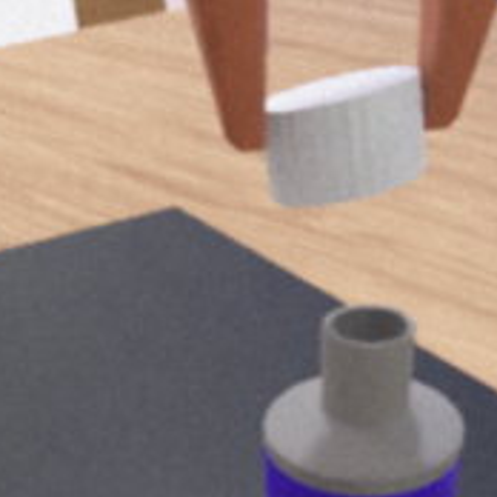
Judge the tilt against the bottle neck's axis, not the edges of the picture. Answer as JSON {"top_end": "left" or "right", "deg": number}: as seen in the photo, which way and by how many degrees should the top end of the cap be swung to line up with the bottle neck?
{"top_end": "right", "deg": 11}

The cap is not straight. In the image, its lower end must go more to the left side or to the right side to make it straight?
left

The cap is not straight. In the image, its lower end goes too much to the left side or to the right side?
right

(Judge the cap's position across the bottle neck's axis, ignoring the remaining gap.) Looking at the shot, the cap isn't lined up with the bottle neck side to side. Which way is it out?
Left

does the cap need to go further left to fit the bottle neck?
no

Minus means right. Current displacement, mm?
4 mm

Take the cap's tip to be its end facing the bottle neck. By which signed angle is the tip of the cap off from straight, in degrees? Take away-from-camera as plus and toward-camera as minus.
-5°

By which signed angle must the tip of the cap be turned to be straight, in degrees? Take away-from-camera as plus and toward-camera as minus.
+5°

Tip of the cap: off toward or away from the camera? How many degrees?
Toward, 5°
